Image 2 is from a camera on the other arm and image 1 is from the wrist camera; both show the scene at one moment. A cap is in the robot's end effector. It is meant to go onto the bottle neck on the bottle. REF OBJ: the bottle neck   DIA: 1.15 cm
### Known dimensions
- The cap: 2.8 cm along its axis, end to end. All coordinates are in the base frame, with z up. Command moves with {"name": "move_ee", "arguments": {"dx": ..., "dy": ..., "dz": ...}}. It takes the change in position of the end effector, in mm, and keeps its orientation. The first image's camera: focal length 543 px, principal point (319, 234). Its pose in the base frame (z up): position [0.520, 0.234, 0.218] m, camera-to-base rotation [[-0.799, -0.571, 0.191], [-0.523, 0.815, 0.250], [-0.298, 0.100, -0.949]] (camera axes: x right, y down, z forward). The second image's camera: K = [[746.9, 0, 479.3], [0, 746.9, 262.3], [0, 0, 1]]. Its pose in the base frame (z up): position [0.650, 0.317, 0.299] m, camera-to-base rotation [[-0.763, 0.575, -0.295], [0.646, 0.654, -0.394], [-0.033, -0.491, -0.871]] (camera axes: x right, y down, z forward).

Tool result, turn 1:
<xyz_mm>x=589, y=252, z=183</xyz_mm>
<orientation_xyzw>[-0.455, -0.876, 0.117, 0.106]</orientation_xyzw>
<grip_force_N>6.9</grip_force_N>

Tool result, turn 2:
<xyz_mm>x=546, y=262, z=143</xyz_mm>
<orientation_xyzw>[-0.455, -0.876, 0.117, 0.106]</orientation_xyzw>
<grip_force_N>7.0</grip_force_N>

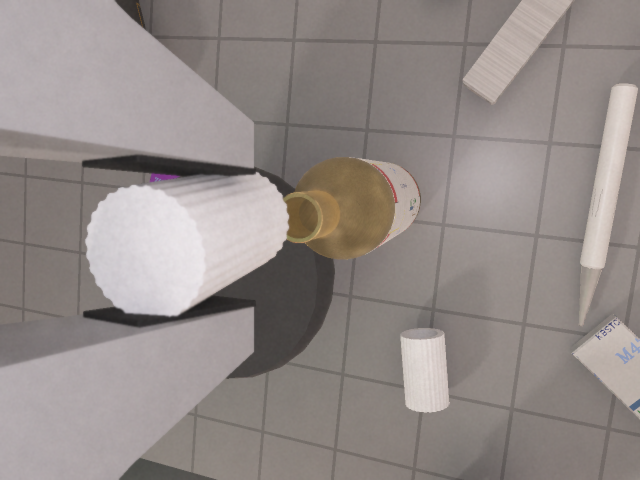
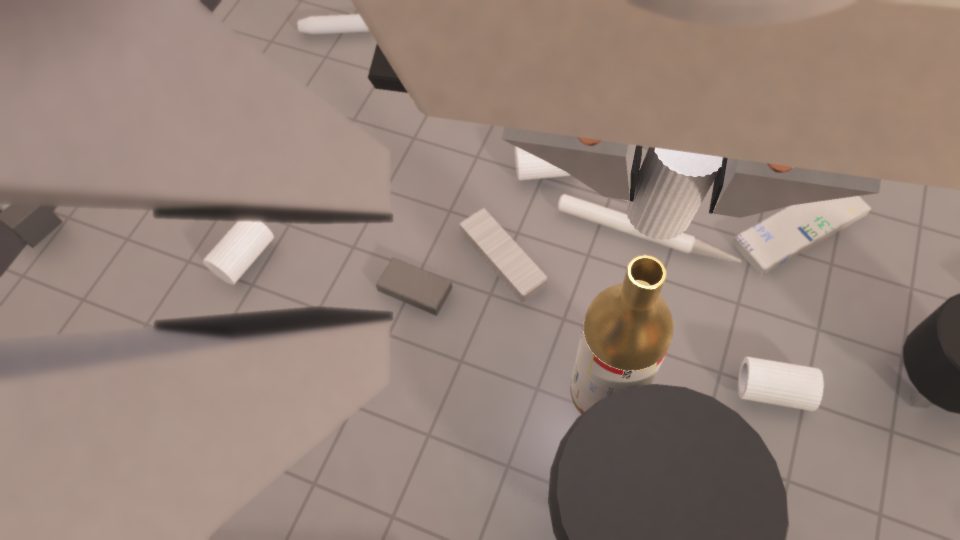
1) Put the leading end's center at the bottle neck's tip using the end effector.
{"name": "move_ee", "arguments": {"dx": 0, "dy": 2, "dz": -30}}
